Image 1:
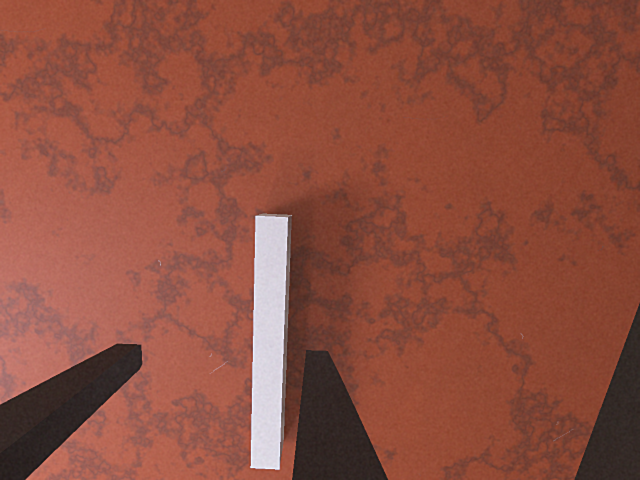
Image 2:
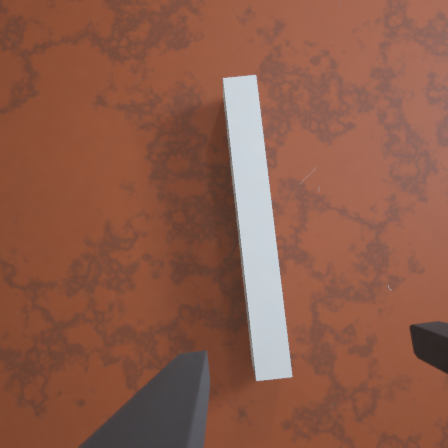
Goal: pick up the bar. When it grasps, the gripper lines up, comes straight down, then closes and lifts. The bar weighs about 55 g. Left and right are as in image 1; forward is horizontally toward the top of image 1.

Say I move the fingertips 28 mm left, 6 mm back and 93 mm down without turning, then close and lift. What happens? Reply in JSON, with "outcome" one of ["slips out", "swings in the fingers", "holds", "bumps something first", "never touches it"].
{"outcome": "bumps something first"}
